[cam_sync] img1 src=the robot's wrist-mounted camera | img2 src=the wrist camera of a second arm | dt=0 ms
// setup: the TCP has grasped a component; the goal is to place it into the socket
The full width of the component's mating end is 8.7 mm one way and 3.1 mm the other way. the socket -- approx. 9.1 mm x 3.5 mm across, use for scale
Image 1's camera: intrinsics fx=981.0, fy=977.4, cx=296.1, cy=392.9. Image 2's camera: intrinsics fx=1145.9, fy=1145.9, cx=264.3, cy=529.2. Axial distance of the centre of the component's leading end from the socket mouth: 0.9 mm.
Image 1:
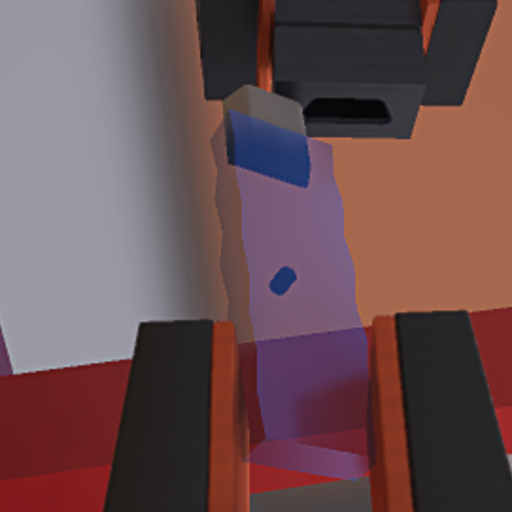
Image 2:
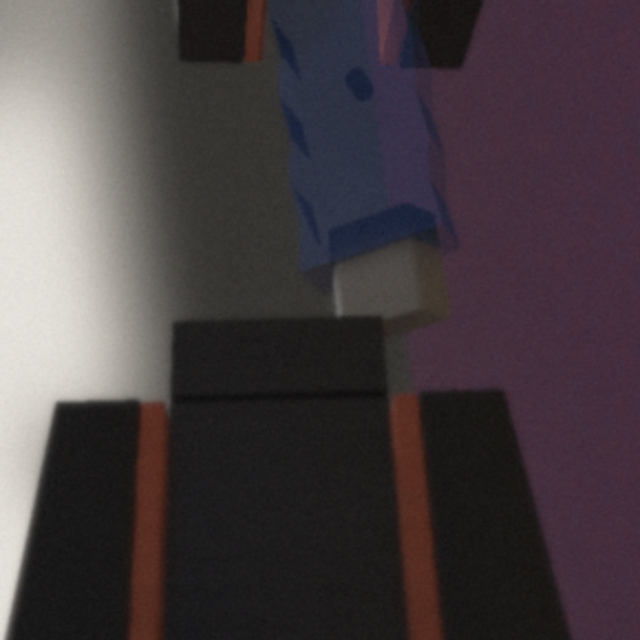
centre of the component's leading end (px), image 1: [266, 104]
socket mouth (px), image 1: [346, 111]
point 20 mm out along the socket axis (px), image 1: [352, 287]
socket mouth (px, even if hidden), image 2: [278, 358]
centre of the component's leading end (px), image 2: [389, 328]
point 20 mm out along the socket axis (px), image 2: [273, 167]
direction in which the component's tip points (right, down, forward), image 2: [0.10, 0.95, -0.29]
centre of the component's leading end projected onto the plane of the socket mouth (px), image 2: [390, 337]
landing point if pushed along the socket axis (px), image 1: [266, 96]

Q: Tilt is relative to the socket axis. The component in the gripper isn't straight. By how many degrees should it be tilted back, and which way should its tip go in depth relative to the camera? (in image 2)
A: 13°, tip toward the camera

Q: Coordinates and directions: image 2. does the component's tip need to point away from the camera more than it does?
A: no

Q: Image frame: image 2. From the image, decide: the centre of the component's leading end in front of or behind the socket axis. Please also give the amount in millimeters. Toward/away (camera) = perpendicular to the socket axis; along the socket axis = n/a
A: 1.6 mm in front

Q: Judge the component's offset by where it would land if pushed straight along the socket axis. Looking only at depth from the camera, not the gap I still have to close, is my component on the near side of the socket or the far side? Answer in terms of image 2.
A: It's on the near side.

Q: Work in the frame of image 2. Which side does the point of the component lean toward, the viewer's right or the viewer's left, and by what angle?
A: The viewer's right, 4°

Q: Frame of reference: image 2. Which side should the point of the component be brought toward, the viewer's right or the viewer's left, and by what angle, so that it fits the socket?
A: The viewer's left, 4°

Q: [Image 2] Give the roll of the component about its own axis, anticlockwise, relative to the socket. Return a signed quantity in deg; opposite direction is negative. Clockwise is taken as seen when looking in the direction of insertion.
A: -26

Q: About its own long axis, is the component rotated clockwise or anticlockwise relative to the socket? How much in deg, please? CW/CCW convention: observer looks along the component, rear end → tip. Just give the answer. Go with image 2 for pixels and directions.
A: 26° clockwise

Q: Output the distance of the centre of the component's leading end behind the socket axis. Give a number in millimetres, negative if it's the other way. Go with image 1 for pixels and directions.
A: -2.8

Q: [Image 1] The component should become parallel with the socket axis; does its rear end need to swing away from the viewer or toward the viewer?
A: away

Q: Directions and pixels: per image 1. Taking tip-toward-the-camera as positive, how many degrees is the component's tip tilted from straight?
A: -13 degrees
